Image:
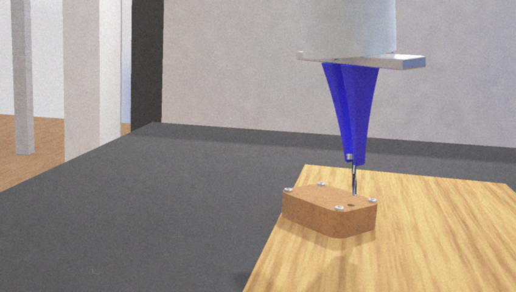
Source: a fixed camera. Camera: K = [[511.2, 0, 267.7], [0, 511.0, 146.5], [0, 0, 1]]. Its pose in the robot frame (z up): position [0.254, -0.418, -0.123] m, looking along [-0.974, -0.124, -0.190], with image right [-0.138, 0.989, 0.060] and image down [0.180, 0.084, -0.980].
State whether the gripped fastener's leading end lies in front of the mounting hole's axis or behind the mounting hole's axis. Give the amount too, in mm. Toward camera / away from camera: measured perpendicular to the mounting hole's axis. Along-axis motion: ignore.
Unclear from this view: somewhere between 10.0 mm in front and 1.0 mm behind. I'd look again from closer, or from another side.

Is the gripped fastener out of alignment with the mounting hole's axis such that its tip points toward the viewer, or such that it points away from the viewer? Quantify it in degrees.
Hard to tell from this view: somewhere between 30° toward and 1° toward. I'd look again from closer, or from another side.

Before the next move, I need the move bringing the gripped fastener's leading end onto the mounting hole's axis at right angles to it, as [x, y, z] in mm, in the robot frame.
[-2.3, -1.6, 0.0]

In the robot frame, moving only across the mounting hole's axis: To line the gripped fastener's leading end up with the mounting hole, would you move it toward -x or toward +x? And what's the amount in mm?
Can't tell exactly from this view: probably between 5.0 mm -x and 5.0 mm +x. I'd look again from closer, or from another side.

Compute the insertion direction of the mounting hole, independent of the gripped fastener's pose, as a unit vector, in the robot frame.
[0.00, 0.00, -1.00]

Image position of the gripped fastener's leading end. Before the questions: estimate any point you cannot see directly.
[354, 195]

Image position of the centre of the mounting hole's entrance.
[351, 205]

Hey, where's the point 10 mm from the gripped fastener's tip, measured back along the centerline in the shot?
[354, 180]

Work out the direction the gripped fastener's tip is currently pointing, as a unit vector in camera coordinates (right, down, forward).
[0.02, 1.00, -0.02]

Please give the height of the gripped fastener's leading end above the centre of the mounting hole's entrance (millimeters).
7.8

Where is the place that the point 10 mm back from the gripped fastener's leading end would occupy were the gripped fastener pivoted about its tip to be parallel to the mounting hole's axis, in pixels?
[355, 181]
